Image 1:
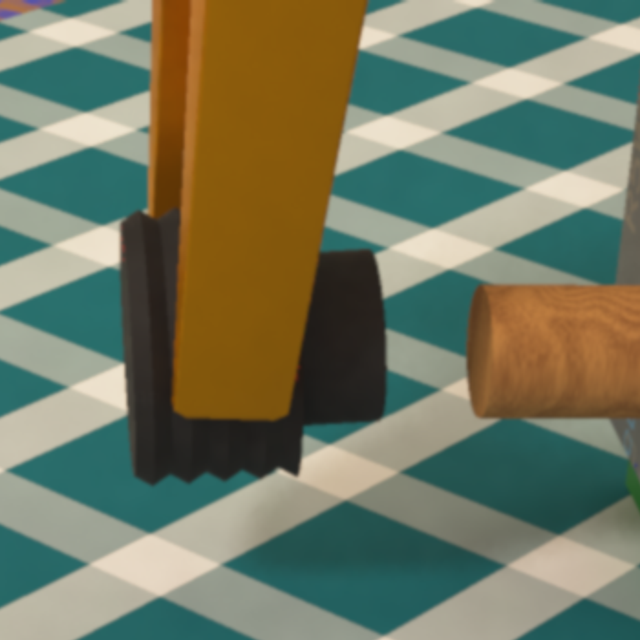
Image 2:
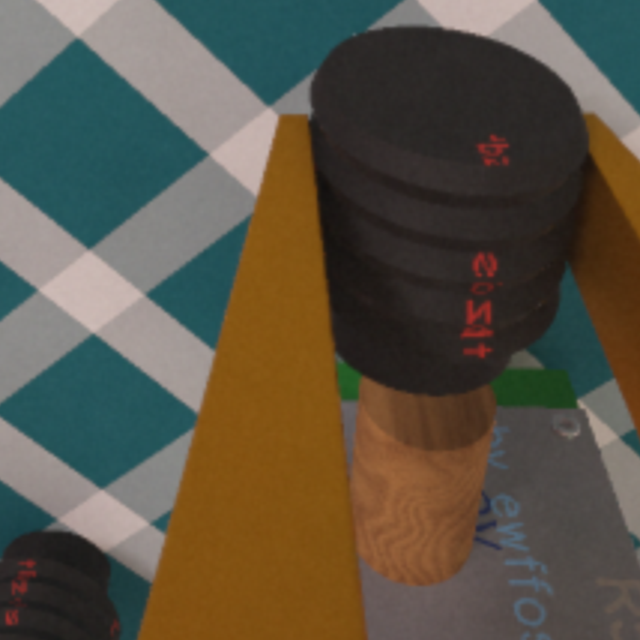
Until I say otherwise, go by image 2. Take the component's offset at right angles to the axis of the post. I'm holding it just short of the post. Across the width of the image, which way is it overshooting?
To the left.

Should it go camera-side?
No.

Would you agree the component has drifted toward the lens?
Yes

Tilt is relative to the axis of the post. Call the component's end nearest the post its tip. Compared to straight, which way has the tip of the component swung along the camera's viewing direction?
Toward the camera
